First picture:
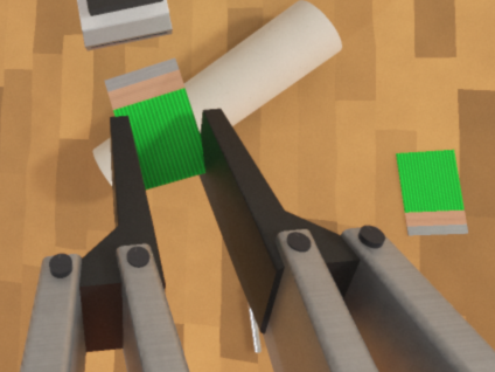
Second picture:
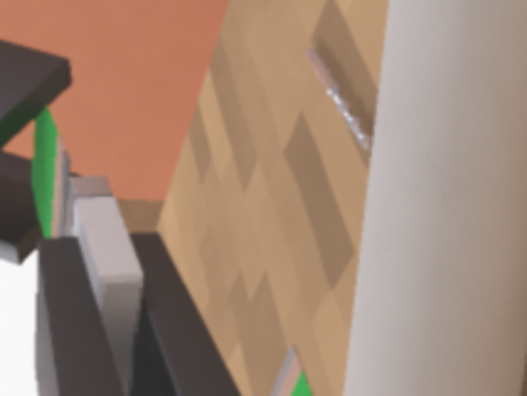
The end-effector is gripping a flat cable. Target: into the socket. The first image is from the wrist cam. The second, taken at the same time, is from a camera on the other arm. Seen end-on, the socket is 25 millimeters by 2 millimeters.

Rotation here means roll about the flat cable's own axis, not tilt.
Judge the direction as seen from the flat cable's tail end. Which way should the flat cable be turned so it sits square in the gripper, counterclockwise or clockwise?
clockwise
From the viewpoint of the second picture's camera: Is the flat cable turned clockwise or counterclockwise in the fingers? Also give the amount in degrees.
clockwise, 12°
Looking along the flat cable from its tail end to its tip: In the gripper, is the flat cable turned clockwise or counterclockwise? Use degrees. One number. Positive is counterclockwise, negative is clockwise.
12
